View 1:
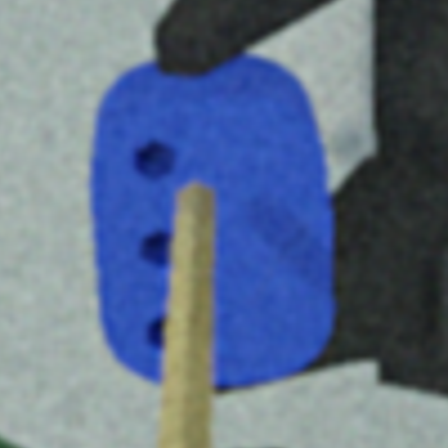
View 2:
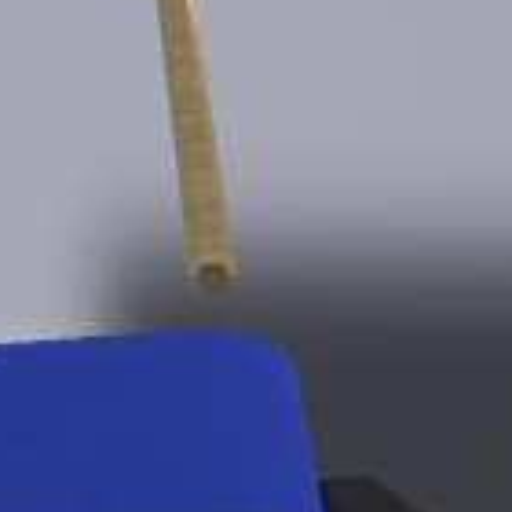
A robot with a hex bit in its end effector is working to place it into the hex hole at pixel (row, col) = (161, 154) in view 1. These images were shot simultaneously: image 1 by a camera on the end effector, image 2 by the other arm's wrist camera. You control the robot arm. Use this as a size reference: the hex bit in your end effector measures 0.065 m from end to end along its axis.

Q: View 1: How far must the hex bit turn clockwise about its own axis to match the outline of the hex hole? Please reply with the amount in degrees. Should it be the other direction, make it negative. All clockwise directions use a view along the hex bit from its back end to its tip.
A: 0

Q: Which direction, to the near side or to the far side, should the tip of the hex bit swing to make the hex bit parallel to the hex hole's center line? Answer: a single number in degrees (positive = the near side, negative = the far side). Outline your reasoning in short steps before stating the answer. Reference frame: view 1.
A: If it were straight, the hex bit would be seen about 23° from end-on
It's seen about 21° from end-on
Its back end leans 23 - 21 = 2° to the near side, so its tip points to the far side
=> 2

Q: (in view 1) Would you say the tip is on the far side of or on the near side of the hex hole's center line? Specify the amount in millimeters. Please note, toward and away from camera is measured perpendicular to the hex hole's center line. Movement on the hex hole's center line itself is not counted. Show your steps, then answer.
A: View 1: tip at (197, 199), hex hole at (154, 161)
View 2: tip at (213, 279), hex hole at (215, 442)
Let g be the gap along the axis, d the offset away from view 1's camera, and s the offset to the right in view 1
s ≈ 4.1 mm
In view 1 it looks 3.6 mm out along the axis: 0.36 g + 0.93 d - 0.03 s = 3.6
In view 2 it looks 14.6 mm out along the axis: 0.87 g + 0.03 d + 0.48 s = 14.6
Solving: g = 14.6 mm, d = -1.6 mm
=> near side, 1.6 mm

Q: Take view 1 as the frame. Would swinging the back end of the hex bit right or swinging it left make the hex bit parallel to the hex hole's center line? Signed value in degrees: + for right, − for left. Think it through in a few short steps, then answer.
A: Tip at (197, 199)
30 mm back along its center line: (190, 339)
If it were straight, that would be at (205, 346)
The difference has a component of 15.5 px left
At about 12.8 px/mm, that's 15.5 / 12.8 = 1.2 mm
Its back end leans asin(1.2 / 30) = 2° that way, so its tip points right
=> 2
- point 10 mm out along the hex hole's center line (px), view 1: (154, 198)
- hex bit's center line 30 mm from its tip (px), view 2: (183, 59)
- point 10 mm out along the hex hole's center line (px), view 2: (202, 347)
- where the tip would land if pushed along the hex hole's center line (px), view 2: (234, 416)
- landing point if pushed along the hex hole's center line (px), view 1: (194, 146)

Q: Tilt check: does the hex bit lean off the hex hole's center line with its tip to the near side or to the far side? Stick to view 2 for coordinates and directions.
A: near side

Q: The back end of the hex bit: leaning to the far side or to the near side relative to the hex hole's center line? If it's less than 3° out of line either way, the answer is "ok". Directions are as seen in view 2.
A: ok

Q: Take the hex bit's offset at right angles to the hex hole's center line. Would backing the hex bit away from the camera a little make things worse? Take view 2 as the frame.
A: No

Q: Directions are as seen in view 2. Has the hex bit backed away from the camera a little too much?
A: No
